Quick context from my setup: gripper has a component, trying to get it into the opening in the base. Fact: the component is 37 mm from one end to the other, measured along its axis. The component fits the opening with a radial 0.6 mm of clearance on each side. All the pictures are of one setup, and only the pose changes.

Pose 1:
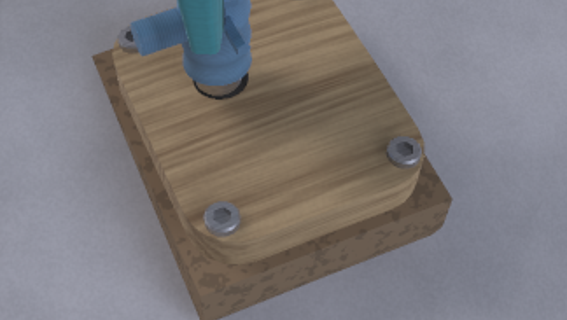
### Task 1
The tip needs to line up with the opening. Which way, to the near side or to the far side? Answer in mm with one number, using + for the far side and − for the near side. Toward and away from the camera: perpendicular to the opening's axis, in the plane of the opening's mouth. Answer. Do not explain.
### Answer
2
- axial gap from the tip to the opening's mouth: 3 mm

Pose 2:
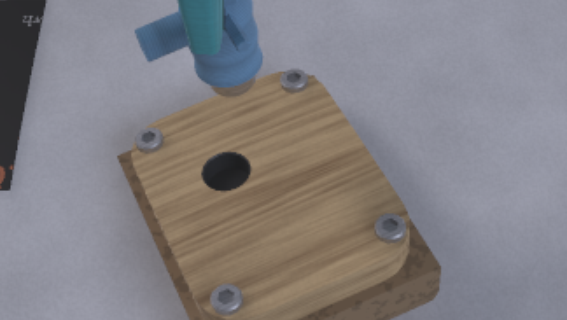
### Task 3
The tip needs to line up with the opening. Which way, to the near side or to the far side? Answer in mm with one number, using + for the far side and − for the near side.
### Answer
2
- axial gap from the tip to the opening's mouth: 28 mm

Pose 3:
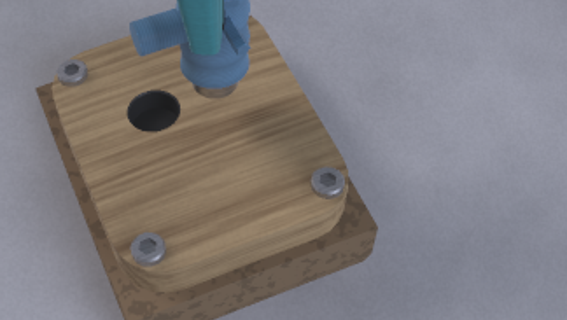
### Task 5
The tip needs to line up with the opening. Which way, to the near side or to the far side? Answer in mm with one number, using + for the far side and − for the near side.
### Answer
3
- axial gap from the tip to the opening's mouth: 10 mm

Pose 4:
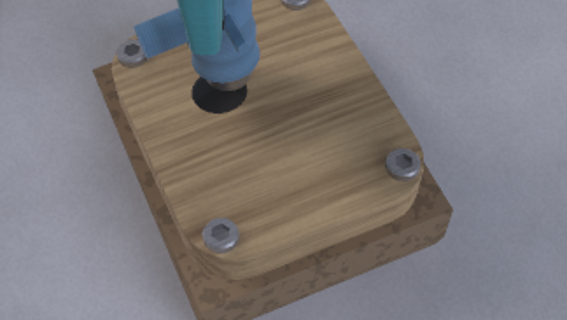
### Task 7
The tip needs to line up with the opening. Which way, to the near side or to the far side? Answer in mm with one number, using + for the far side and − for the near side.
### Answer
-1
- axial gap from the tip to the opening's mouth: 4 mm

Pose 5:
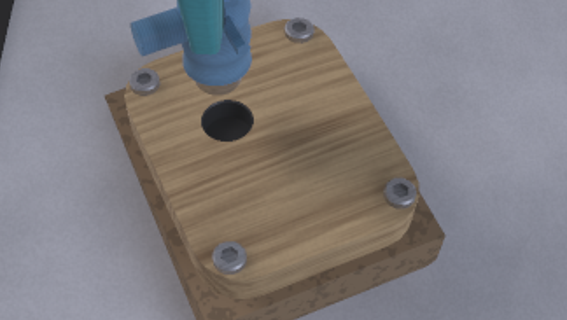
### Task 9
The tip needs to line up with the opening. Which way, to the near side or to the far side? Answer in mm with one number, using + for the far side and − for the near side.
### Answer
1
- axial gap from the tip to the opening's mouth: 15 mm

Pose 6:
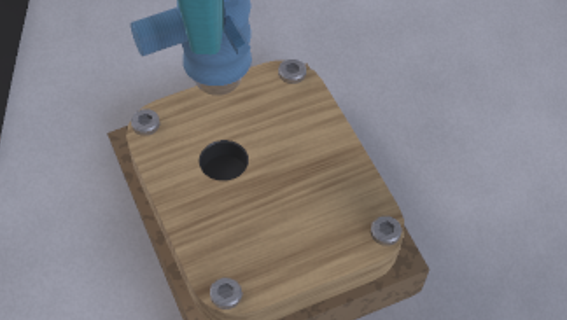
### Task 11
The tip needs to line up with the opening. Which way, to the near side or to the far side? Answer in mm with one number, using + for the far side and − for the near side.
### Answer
0
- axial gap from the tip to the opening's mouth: 28 mm

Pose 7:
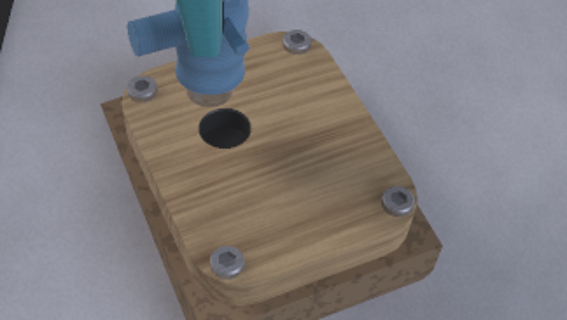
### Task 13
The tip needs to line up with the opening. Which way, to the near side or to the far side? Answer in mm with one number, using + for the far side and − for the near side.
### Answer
4
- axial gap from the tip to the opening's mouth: 15 mm

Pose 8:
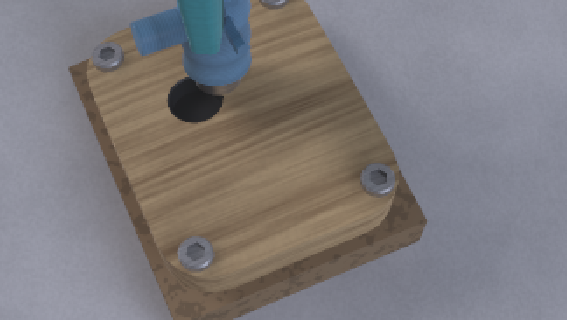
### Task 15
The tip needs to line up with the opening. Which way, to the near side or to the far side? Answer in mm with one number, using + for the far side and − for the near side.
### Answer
-2
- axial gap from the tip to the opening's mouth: 3 mm
